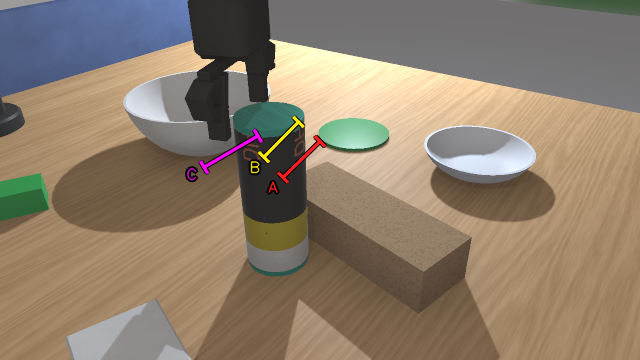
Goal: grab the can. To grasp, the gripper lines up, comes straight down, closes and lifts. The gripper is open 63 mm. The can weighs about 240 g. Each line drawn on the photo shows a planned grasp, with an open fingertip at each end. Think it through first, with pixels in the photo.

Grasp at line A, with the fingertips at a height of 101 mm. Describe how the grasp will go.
Open fingertips: (283, 177) and (320, 141)
Way in: clear.
The fingers overlap it by 33 mm from their tips.
They meet a corner or a slope.
That's too steep for friction to hold.
Answer: It slips out as the fingers close.
